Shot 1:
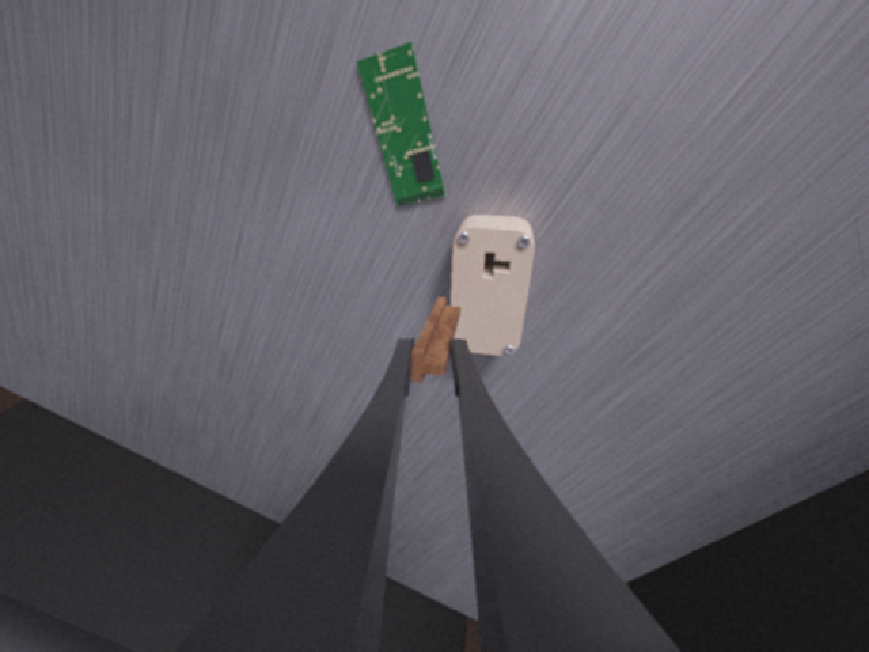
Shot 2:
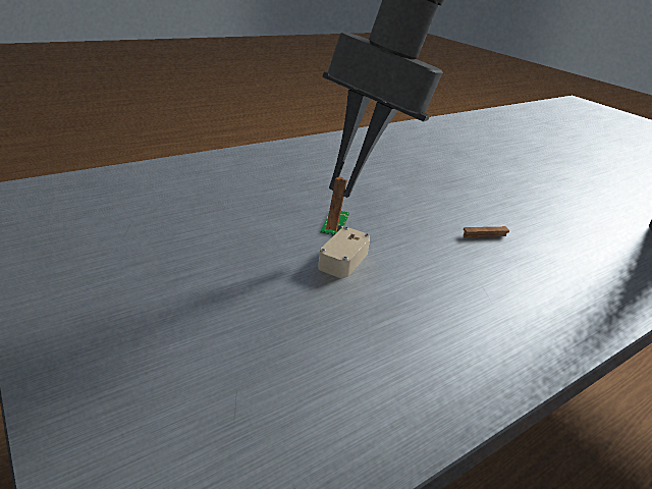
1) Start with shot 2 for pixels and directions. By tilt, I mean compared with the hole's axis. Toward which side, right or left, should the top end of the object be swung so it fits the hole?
left
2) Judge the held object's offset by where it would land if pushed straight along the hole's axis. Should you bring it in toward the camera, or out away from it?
Out away from it
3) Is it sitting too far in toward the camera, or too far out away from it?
Too far in toward the camera
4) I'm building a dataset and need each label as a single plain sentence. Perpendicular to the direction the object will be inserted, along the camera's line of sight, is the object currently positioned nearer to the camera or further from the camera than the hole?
It is positioned nearer to the camera.
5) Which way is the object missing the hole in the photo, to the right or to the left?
It's missing it to the left.
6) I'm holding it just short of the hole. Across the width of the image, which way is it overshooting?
To the left.
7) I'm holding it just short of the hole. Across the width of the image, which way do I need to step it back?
To the right.
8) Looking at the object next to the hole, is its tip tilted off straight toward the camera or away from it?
Its tip is tilted off toward the camera.
